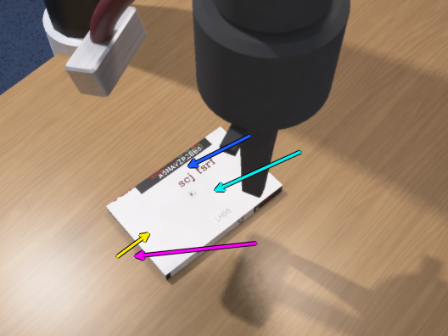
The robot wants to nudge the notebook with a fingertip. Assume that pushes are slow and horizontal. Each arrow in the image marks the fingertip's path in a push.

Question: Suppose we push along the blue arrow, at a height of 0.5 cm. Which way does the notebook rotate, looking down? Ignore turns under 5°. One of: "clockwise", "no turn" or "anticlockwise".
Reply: anticlockwise
